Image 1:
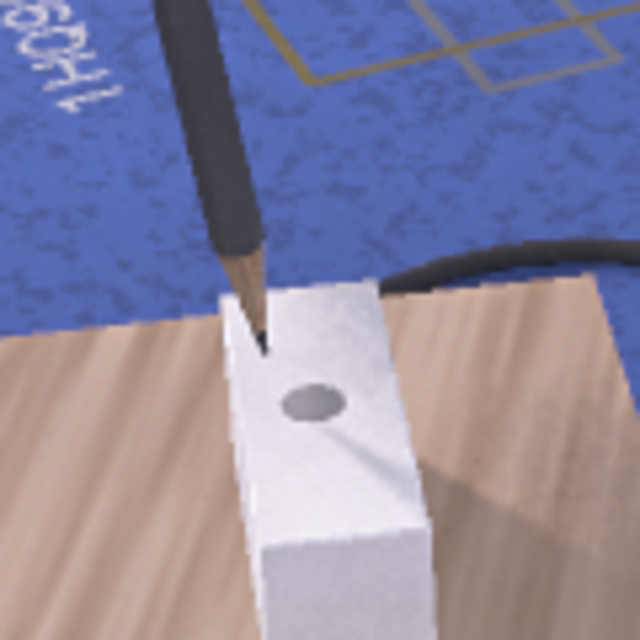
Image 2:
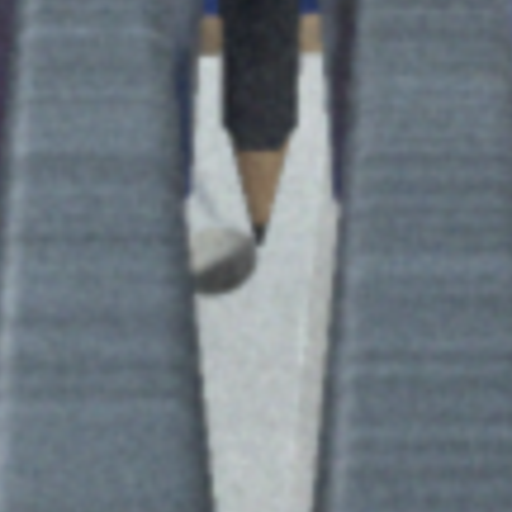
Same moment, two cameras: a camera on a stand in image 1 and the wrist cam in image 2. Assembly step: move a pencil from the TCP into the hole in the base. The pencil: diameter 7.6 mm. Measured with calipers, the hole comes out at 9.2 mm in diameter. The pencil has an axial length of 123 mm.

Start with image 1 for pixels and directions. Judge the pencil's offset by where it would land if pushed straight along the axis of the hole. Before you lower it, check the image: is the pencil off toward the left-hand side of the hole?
Yes
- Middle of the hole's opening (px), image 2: (215, 260)
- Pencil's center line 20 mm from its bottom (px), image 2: (259, 110)
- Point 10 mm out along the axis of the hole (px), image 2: (202, 193)
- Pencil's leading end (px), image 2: (259, 243)
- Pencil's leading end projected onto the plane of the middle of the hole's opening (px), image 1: (268, 393)
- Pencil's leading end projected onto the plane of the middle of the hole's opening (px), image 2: (267, 287)

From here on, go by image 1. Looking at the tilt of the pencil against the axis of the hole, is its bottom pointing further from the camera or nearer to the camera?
Nearer
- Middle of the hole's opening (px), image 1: (313, 403)
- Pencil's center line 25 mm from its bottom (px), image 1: (228, 201)

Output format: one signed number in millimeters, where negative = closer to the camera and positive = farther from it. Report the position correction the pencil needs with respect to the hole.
-3.1

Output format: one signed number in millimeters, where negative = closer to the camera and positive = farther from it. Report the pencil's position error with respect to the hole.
3.1
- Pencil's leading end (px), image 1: (265, 355)

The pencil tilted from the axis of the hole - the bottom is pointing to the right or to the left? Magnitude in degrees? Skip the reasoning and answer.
8 deg right

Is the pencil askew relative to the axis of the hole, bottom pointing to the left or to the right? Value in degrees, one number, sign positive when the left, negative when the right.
-8
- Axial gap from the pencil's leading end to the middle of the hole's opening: 6.5 mm

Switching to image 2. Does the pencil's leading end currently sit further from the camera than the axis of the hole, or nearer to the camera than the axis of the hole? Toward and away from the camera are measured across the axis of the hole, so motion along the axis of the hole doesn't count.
Nearer

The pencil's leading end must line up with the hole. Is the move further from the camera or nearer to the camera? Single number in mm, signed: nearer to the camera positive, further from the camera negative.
-4.9

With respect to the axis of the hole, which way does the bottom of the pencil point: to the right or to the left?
Left

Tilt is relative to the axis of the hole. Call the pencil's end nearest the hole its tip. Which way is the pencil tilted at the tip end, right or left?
Left
